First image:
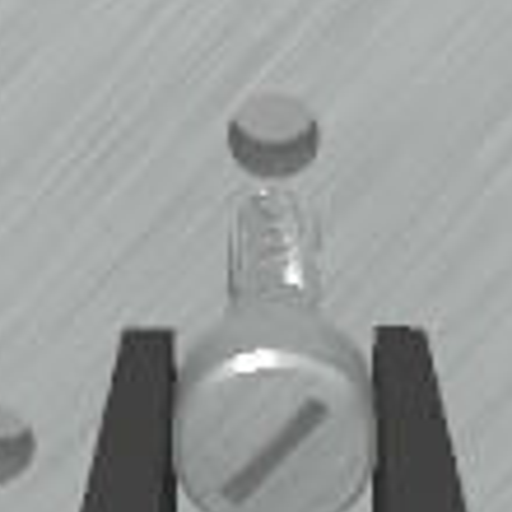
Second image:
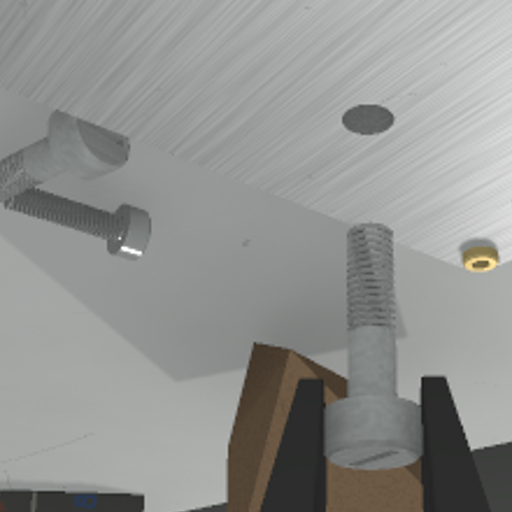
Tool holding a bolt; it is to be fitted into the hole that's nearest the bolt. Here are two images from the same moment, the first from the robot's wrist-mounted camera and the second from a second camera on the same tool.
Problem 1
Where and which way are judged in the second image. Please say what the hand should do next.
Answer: It's lined up and straight, so guide it straight in.
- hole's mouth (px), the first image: [273, 136]
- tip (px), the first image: [273, 228]
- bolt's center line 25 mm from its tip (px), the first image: [274, 415]
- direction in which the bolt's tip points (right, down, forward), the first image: [-0.01, -0.26, 0.96]
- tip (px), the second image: [370, 233]
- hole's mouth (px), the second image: [368, 119]
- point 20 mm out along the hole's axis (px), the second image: [370, 260]
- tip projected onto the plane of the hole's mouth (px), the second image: [368, 120]
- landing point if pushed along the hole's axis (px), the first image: [273, 136]
